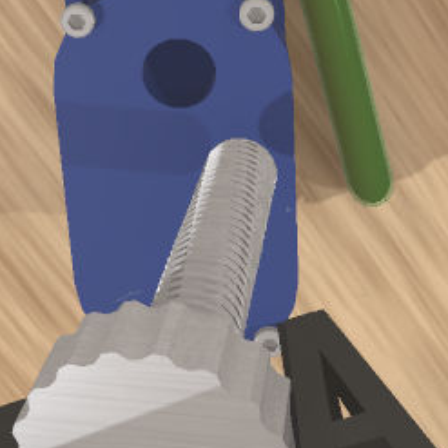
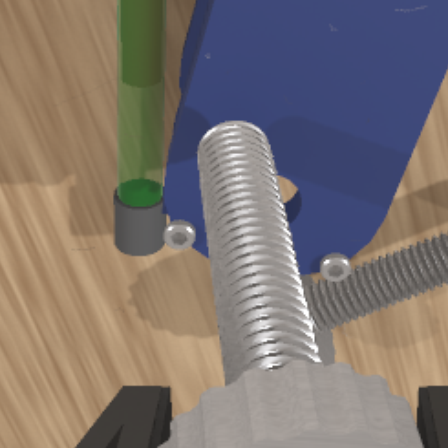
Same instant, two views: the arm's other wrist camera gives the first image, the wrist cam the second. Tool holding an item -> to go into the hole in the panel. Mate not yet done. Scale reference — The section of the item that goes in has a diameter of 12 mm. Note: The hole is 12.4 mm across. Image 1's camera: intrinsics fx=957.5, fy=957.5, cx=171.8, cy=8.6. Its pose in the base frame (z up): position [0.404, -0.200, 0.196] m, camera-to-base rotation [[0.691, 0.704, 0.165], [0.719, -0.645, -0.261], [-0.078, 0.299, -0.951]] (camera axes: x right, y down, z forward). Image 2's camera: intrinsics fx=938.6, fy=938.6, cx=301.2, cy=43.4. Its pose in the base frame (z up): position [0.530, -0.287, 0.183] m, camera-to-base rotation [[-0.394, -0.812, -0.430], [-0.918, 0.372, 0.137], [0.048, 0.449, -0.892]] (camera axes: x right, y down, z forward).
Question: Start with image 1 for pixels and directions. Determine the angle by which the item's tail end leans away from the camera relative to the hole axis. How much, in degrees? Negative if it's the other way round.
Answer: 0.8
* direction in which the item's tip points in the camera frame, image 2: [-0.17, -0.48, 0.86]
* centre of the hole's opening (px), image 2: (266,203)
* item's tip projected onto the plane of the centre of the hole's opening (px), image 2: (234,124)
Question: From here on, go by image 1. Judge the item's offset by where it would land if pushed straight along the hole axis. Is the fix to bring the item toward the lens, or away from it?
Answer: Toward the lens, 13 mm.
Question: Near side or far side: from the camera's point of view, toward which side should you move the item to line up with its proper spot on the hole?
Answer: Near side
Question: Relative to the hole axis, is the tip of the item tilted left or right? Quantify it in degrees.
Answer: 7.1 degrees right
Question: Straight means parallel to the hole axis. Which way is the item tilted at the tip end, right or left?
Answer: Right
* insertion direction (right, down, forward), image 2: [-0.05, -0.45, 0.89]
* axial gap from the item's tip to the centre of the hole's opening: 8 mm
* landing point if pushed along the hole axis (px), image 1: (241,149)
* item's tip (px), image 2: (233,149)
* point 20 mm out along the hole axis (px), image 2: (268,279)
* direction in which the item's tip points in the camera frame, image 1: [0.20, -0.30, 0.93]
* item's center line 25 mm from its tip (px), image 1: (216,252)
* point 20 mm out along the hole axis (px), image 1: (169,123)
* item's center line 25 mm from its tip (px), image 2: (251,253)
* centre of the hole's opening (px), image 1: (178,73)
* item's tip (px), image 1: (241,169)
